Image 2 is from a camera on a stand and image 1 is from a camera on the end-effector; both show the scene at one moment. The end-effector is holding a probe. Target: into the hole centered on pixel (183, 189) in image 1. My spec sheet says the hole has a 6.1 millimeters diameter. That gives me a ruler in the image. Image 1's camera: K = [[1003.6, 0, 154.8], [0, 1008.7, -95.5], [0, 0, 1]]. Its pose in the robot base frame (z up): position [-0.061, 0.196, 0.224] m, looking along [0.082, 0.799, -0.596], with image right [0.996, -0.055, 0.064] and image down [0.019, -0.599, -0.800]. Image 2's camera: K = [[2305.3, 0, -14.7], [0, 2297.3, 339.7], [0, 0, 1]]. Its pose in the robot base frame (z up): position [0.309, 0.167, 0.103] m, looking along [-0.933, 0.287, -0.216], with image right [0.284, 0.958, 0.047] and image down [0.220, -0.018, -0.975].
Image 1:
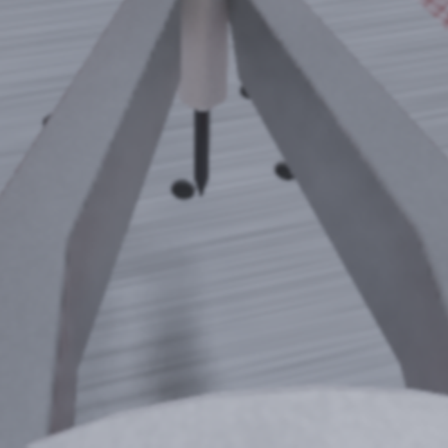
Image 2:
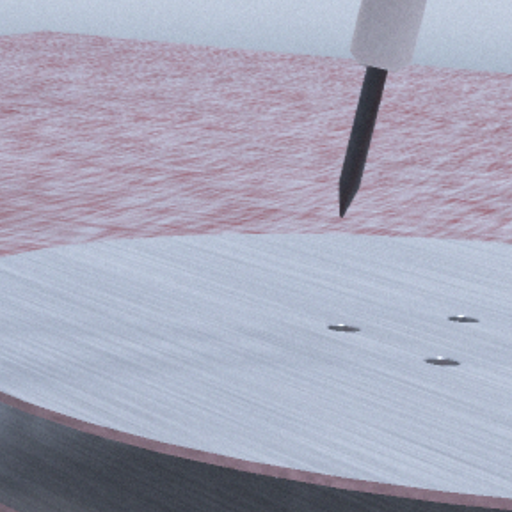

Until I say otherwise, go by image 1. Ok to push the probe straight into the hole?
Not yet. Tilt the probe's top 6° right and 11° to the near side, pivoting on its lower end. Move the probe 4.3 mm left and 20.6 mm to the far side. Then push it straight in.
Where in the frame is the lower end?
(201,196)
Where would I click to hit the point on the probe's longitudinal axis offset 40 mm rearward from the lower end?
(202,39)
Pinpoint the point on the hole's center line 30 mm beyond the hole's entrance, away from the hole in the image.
(193,106)
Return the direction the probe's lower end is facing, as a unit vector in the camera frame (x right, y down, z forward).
[0.01, 0.90, 0.43]
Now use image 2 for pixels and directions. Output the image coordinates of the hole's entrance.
(442,361)
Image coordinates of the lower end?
(341,217)
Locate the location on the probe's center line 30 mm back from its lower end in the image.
(384,38)
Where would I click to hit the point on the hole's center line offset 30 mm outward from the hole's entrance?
(458,186)
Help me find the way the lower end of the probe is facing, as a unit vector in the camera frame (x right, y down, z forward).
[-0.22, 0.97, 0.09]
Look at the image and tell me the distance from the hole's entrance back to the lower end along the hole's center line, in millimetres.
24.9 mm
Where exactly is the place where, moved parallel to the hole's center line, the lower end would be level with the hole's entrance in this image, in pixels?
(329,364)
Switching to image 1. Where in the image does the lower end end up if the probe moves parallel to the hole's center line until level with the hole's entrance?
(191,264)
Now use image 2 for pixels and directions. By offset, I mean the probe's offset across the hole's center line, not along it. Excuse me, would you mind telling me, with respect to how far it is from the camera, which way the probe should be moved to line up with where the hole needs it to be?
Farther from the camera
